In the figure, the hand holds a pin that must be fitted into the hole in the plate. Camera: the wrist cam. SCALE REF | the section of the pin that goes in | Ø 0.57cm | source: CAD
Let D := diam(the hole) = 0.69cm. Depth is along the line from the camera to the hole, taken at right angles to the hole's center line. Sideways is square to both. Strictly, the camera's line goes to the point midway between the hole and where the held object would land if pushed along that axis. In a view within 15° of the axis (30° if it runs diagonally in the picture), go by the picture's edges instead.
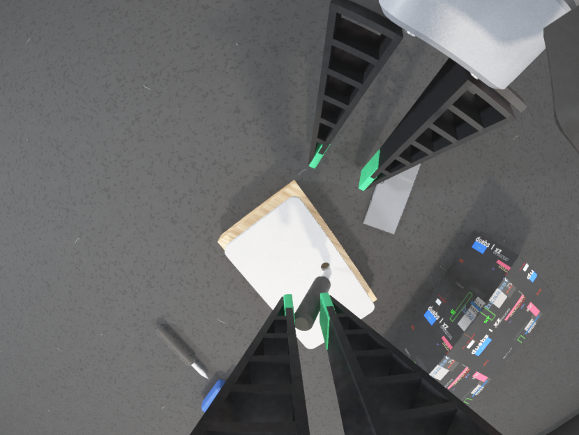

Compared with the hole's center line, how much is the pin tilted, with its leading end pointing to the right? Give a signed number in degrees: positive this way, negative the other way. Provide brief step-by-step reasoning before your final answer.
Leading end at (330, 268)
50 mm back along its center line: (313, 301)
If it were straight, that would be at (344, 302)
The difference has a component of 28.7 px to the left
At about 1.77 px/mm, that's 28.7 / 1.77 = 16.2 mm
Its rear end leans asin(16.2 / 50) = 19° that way, so its leading end points to the right
So: +19
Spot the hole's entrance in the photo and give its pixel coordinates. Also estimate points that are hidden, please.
(325, 266)
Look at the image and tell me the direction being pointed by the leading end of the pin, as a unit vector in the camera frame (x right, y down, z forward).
[0.34, -0.36, 0.87]
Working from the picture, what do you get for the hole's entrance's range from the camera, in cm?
22.1 cm
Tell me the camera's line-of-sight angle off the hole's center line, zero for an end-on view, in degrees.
24
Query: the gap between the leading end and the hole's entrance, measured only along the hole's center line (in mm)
1.5
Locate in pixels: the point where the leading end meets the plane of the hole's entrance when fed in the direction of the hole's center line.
(329, 267)
